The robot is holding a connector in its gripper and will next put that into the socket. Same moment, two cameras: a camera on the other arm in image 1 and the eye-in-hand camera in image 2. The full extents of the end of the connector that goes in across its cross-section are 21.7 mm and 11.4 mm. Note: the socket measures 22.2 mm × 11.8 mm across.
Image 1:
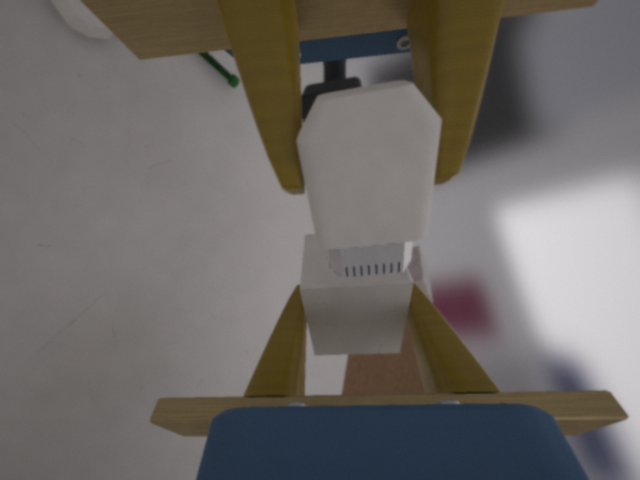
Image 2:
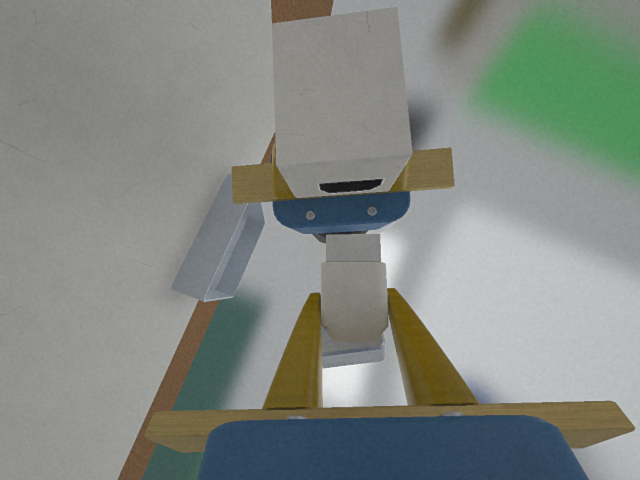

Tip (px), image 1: (369, 261)
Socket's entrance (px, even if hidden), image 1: (360, 263)
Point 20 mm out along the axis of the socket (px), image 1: (360, 218)
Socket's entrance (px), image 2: (350, 186)
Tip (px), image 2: (352, 236)
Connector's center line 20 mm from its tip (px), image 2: (353, 284)
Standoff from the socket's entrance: 16 mm
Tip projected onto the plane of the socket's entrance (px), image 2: (349, 199)
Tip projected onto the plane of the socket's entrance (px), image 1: (368, 298)
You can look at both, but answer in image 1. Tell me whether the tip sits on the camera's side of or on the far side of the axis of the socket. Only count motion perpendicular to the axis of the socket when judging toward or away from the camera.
Camera's side
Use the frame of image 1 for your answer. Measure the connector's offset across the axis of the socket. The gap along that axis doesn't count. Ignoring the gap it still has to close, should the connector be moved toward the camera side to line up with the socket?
No
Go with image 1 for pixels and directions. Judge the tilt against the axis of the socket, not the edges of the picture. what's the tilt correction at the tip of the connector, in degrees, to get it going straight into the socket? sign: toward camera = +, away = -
-2°
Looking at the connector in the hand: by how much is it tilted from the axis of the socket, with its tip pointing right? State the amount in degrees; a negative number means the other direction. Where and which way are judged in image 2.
3
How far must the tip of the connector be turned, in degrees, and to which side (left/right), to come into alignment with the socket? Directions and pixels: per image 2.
3 degrees, left
